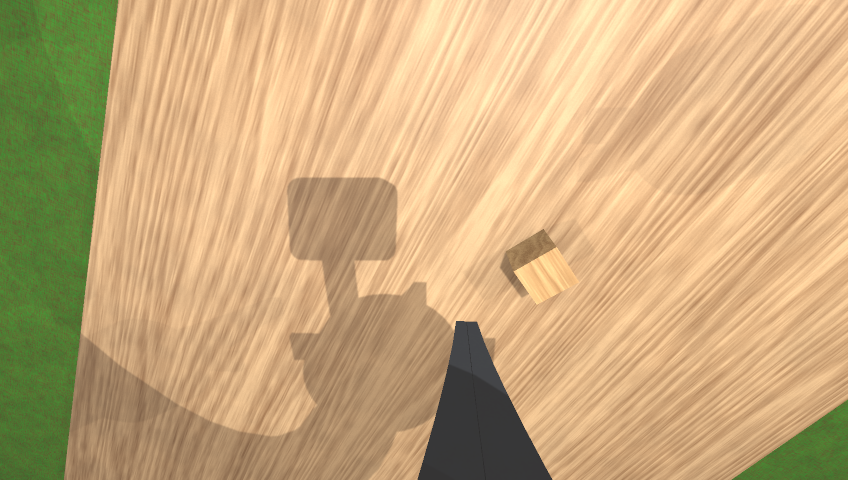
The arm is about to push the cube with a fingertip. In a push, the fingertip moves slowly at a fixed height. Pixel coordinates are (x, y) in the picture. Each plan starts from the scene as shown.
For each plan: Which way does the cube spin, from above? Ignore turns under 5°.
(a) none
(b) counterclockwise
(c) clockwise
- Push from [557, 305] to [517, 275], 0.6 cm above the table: c
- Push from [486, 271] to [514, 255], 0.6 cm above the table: c
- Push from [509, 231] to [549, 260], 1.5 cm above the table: c
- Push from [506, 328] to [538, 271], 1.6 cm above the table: b
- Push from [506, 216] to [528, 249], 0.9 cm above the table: a
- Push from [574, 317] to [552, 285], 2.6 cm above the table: a
